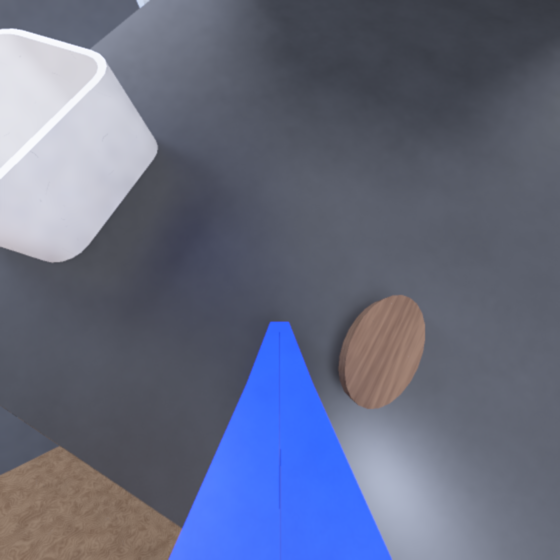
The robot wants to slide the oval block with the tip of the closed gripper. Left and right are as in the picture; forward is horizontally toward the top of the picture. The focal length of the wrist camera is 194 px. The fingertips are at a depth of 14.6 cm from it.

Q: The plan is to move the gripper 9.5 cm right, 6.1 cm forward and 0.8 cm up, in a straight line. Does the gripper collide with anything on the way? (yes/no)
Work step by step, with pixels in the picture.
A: Path of the gripper's tip: (279, 326) to (396, 248)
Height above the table: 0.8 cm to 1.6 cm
Nothing is in the way.
Answer: no
